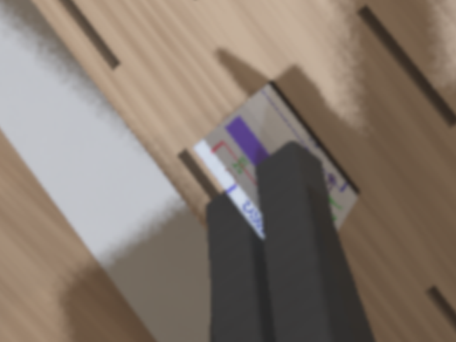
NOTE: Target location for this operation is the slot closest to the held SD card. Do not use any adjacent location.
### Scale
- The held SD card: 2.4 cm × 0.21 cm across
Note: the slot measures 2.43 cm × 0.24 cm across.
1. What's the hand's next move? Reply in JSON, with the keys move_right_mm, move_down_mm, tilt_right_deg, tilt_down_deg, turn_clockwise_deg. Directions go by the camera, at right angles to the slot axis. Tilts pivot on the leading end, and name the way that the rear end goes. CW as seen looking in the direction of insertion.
{"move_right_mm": 0.0, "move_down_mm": 0.0, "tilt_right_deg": 0, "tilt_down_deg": 0, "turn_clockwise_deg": 0}
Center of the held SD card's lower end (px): [308, 143]
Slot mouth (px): [311, 138]
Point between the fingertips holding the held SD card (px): [262, 182]
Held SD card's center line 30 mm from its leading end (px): [254, 206]
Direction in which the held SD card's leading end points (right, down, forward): [0.34, -0.10, 0.94]
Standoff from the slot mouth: 2.4 mm
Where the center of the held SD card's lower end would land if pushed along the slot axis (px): [311, 139]
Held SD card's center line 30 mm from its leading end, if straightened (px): [254, 206]
